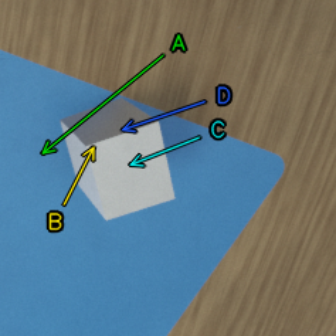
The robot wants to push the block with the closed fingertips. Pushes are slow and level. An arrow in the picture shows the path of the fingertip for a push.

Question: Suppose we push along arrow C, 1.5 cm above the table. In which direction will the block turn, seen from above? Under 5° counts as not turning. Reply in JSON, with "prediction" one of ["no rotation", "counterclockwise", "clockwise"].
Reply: {"prediction": "clockwise"}

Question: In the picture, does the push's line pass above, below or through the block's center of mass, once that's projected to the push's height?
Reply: Below it

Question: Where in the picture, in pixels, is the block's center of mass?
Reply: (114, 156)
